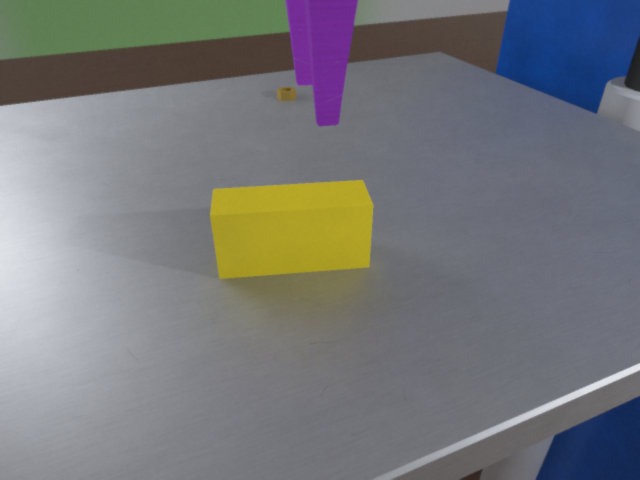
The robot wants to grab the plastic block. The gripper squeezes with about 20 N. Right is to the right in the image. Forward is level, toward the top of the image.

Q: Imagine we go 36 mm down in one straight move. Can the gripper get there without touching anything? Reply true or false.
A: true
